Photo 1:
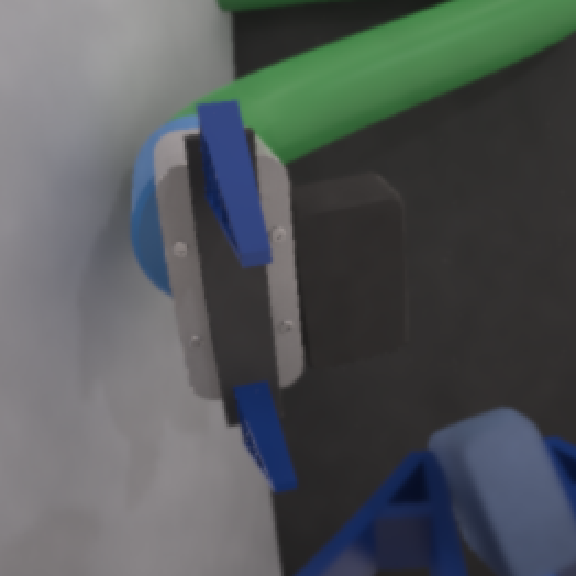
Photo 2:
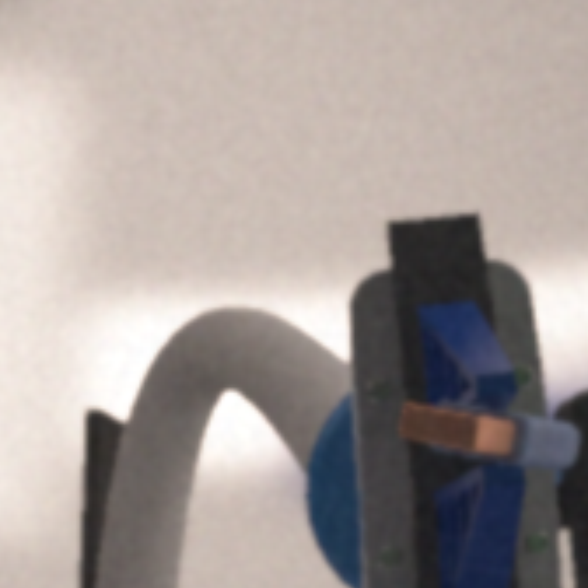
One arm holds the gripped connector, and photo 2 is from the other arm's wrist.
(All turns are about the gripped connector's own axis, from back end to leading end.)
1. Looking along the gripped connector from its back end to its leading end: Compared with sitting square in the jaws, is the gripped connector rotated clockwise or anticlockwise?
anticlockwise
